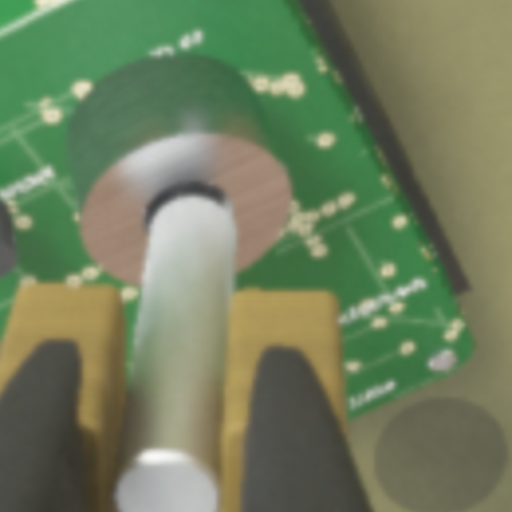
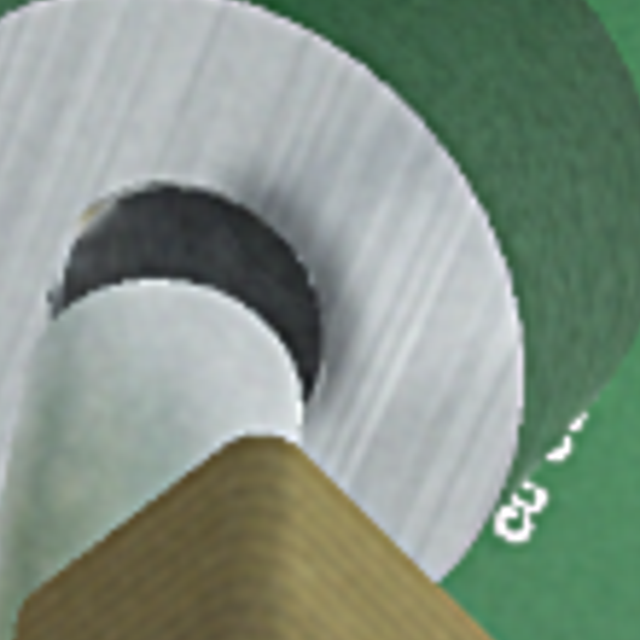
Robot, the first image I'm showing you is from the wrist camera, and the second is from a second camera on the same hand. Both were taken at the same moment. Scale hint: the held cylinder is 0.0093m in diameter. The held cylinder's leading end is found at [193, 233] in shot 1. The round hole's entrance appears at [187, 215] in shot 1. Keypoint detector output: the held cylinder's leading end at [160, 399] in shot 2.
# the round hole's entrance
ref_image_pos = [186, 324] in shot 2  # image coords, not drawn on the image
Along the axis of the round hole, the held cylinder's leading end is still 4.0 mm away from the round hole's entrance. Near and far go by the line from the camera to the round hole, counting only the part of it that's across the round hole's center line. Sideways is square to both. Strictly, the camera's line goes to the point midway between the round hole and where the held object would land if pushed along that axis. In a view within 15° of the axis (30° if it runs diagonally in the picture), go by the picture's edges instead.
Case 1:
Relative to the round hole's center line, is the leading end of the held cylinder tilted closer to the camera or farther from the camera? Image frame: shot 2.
farther
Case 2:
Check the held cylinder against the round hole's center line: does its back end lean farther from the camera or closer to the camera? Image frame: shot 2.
closer
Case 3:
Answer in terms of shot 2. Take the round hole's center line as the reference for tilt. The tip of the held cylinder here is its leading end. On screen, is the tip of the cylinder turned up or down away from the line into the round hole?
up
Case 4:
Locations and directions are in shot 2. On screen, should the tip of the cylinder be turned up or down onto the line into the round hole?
down
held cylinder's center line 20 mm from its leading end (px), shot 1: [183, 331]
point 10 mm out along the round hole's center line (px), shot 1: [204, 279]
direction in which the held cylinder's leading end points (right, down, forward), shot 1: [0.03, -0.42, 0.91]
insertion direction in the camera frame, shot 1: [-0.20, -0.65, 0.73]
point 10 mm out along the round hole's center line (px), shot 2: [59, 443]
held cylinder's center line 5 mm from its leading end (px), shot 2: [152, 473]
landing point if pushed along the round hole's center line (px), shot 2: [209, 352]
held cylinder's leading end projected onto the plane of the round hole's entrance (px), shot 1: [187, 207]
